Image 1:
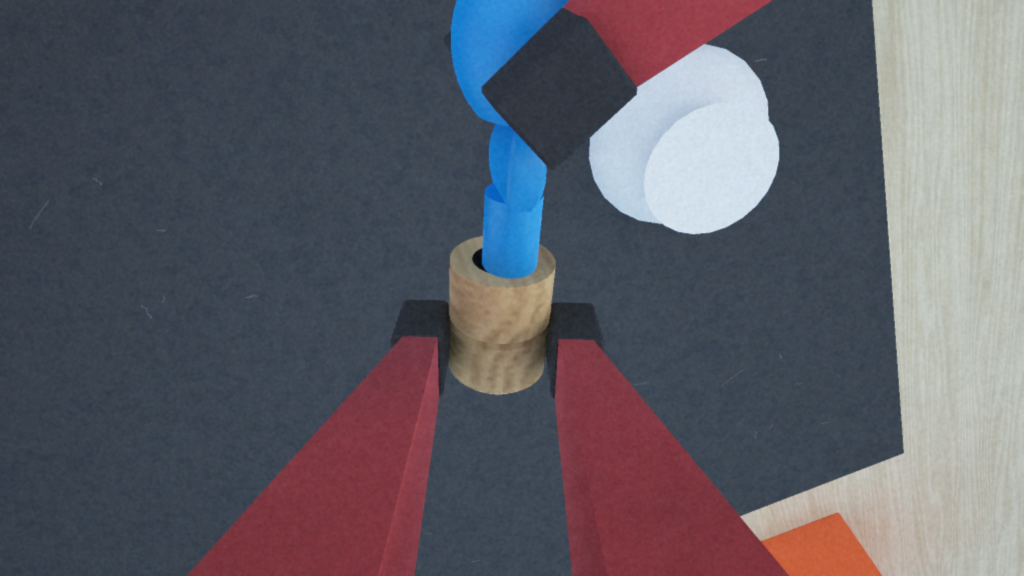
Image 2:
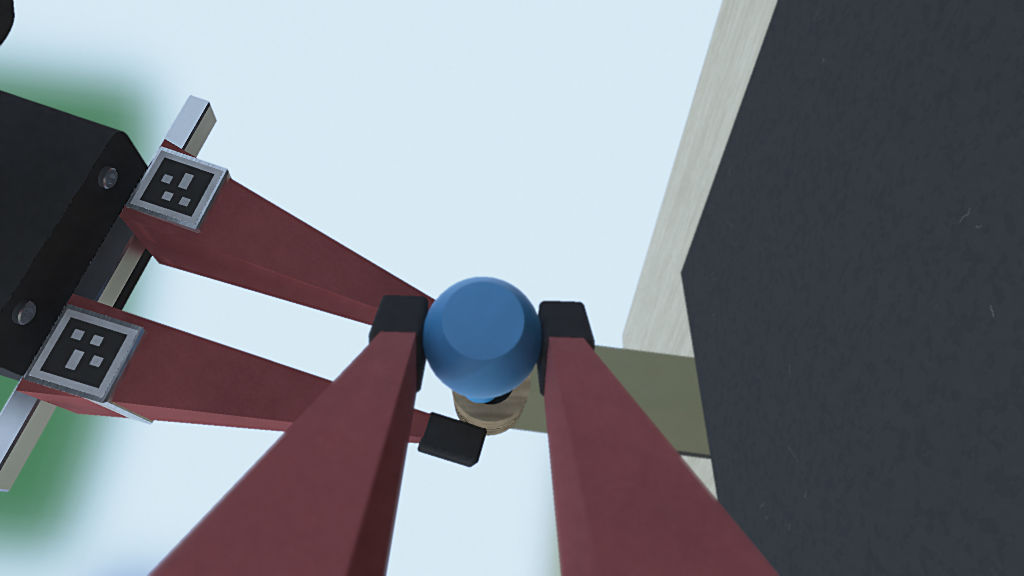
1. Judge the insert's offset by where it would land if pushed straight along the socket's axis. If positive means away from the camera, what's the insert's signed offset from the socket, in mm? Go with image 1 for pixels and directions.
-2 mm

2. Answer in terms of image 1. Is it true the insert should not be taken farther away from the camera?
No

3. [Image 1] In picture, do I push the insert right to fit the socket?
No
